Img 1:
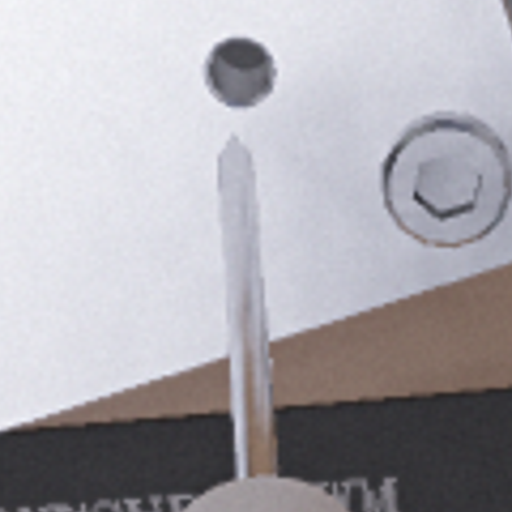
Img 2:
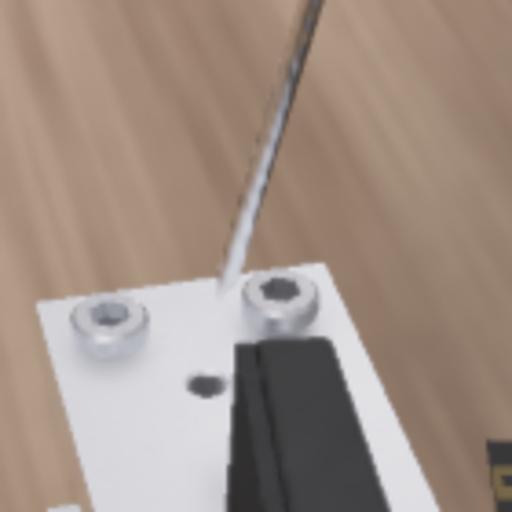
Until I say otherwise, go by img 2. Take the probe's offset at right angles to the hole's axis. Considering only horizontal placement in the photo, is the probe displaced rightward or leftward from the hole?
It's displaced rightward.
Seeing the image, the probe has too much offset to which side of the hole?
The right
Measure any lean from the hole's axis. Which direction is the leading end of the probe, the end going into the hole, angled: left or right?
left
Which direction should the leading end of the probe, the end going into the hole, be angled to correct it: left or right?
right
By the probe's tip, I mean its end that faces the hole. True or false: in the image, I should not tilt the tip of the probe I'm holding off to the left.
True
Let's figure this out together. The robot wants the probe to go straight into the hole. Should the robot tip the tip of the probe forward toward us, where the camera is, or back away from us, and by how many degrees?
Back away from us, 3.0 degrees.
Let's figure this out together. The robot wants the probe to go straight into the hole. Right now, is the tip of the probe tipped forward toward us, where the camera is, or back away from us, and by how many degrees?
Forward toward us, 3.0 degrees.
